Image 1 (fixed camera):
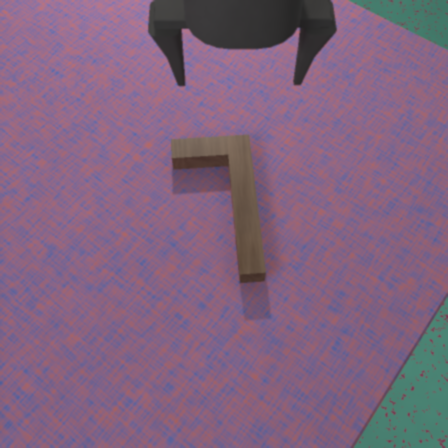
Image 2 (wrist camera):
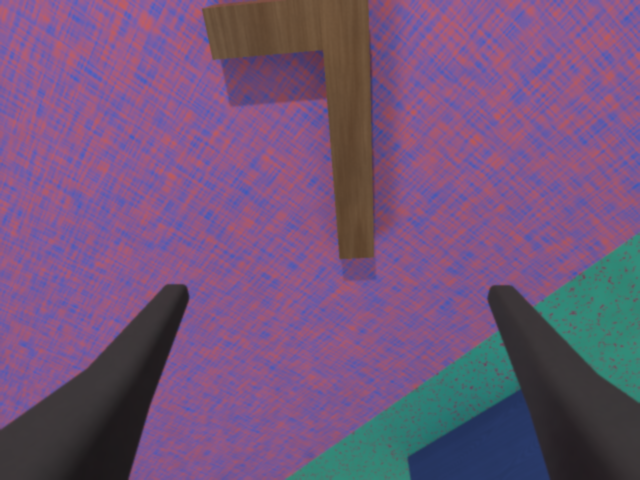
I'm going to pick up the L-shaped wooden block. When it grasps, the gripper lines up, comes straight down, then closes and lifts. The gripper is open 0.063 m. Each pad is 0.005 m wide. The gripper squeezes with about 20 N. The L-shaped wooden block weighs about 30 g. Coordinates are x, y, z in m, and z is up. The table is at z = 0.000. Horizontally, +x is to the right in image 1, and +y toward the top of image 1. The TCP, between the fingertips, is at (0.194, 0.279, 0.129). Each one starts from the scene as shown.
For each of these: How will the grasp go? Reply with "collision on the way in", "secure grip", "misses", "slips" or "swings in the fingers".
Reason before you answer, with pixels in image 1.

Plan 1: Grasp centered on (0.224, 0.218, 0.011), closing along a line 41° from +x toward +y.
Open fingertips: (245, 288) and (308, 236)
Their height above the table: 0.011 m
Way in: clear.
The fingers overlap it by 0.005 m from their tips.
They meet a corner or a slope.
That's too steep for friction to hold.
Answer: slips

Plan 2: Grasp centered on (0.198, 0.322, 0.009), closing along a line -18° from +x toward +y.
Open fingertips: (202, 136) and (277, 156)
Their height above the table: 0.009 m
Way in: clear.
The fingers overlap it by 0.007 m from their tips.
They meet a corner or a slope.
That's too steep for friction to hold.
Answer: slips
